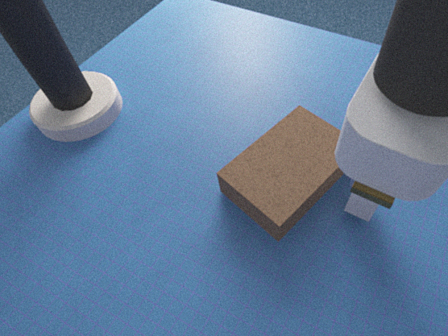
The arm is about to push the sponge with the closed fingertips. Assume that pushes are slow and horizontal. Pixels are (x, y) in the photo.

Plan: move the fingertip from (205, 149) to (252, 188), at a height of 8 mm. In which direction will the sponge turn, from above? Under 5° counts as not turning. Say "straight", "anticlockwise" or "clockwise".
anticlockwise
